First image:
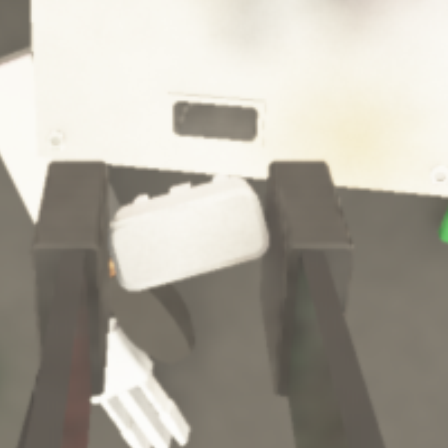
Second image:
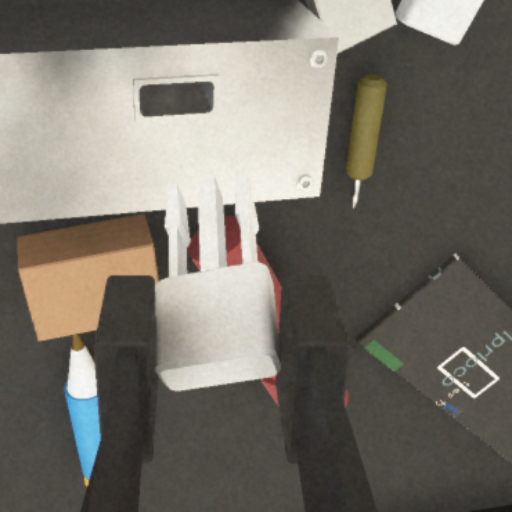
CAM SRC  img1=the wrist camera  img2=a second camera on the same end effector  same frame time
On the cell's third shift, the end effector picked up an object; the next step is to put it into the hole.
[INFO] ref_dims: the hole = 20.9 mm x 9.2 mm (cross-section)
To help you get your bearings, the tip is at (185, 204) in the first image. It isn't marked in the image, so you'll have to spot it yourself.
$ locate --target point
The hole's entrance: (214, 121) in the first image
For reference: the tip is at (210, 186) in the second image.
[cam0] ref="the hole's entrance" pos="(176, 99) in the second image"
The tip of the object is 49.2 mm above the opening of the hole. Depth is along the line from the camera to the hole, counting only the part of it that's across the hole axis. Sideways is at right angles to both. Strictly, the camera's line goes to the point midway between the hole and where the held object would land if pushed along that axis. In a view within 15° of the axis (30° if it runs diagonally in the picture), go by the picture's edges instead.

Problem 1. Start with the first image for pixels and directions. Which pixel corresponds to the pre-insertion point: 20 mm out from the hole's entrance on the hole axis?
(201, 153)

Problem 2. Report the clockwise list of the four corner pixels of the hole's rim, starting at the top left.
(172, 100), (258, 107), (256, 142), (171, 135)

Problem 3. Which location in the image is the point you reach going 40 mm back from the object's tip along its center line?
(187, 232)

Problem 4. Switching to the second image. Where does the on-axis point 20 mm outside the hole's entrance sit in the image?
(191, 128)

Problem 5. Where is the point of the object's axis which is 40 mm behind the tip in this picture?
(217, 337)

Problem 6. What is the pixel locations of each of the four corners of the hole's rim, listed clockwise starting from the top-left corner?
(138, 85), (214, 80), (213, 112), (139, 117)

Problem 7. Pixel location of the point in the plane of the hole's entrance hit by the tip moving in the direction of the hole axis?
(172, 104)

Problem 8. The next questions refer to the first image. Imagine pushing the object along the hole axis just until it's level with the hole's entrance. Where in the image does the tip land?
(220, 116)

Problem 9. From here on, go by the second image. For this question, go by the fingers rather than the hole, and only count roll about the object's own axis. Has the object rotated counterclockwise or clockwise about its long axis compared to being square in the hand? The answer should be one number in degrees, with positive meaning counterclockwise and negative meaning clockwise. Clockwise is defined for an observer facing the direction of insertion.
+16

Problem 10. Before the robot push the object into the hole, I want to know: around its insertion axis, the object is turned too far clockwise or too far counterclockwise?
Too far counterclockwise

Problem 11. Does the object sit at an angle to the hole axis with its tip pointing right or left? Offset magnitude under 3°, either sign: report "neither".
Right

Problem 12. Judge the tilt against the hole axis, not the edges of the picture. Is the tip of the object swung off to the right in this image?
Yes.

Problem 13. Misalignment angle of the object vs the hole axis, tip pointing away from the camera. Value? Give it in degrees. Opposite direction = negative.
-15
